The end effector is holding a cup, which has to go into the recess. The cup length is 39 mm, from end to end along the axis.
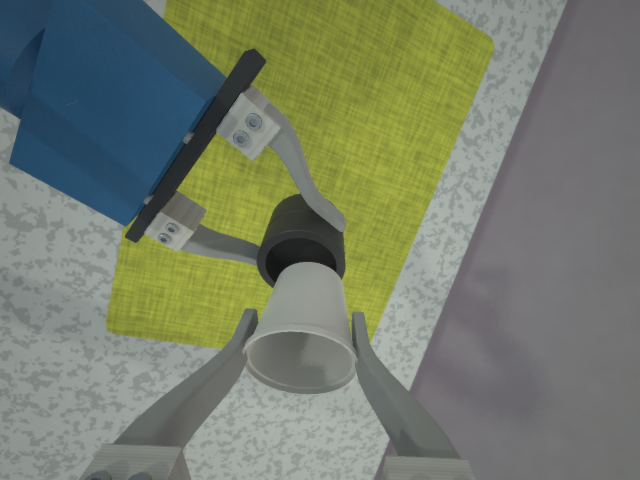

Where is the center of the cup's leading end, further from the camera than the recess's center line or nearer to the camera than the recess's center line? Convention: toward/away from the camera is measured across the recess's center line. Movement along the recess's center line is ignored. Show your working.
Leading end at (309, 287), recess at (300, 267)
Gap along the axis ≈ 7.0 mm
Pushed straight in, it lands at (310, 277)
Its miss has a component of 8.6 px further from the camera
Scale that way ≈ 1.53 px/mm
Offset = 8.6 / 1.53 = 5.6 mm
Answer: Further

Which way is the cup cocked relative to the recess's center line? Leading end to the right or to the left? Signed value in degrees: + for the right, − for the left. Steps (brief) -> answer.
Leading end at (309, 287)
30 mm back along its center line: (302, 344)
If it were straight, that would be at (304, 344)
The difference has a component of 2.1 px to the left
At about 2.64 px/mm, that's 2.1 / 2.64 = 0.8 mm
Its rear end leans asin(0.8 / 30) = 2° that way, so its leading end points to the right
Answer: 2
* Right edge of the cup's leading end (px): (342, 291)
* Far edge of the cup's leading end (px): (307, 309)
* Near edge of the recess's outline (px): (303, 238)
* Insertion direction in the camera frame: [0.03, -0.58, 0.82]
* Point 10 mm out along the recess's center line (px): (298, 282)
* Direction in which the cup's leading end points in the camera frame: [0.06, -0.58, 0.81]
